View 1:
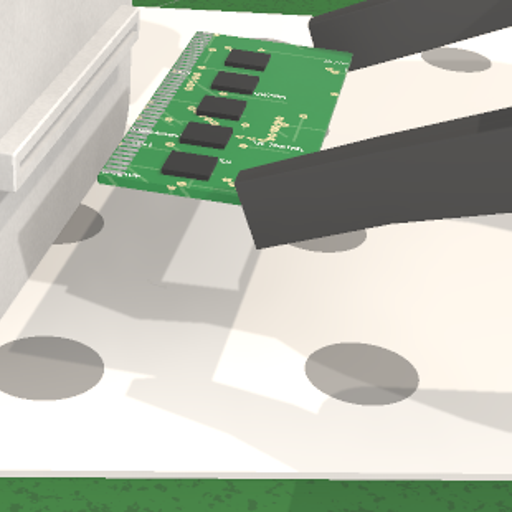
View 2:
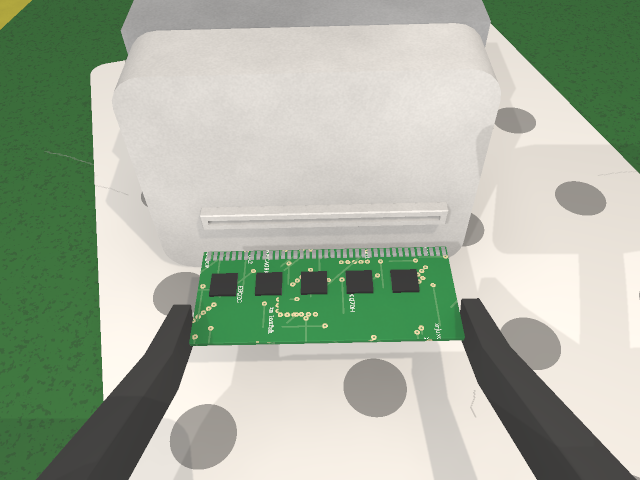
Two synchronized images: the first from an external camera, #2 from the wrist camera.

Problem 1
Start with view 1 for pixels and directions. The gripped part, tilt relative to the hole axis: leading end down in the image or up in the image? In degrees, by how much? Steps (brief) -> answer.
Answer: Leading end at [153, 97]
30 mm back along its center line: [305, 120]
If it were straight, that would be at [305, 120]
The difference has a component of 0.0 px down in the image
At about 5.47 px/mm, that's 0.0 / 5.47 = 0.0 mm
Its tail end leans asin(0.0 / 30) = 0° that way
Answer: 0°
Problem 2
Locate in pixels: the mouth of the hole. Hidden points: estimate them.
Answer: [86, 88]
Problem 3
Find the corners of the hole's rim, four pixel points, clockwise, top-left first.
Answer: [135, 22], [135, 33], [22, 172], [22, 159]
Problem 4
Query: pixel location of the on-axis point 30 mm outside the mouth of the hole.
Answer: [237, 110]
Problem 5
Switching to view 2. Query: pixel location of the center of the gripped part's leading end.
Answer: [324, 250]
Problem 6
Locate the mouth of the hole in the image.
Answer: [324, 220]
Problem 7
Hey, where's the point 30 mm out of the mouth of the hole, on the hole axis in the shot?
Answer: [325, 291]
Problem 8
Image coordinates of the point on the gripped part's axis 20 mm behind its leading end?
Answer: [325, 300]
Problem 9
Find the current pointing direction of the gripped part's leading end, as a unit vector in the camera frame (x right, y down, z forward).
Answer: [-0.01, -0.75, 0.66]
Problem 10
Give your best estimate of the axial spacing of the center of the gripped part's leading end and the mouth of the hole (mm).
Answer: 13.4
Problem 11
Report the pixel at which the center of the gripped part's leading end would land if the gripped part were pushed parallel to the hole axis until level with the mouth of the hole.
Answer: [324, 220]
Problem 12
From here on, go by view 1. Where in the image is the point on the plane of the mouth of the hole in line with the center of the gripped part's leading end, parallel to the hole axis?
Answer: [86, 87]
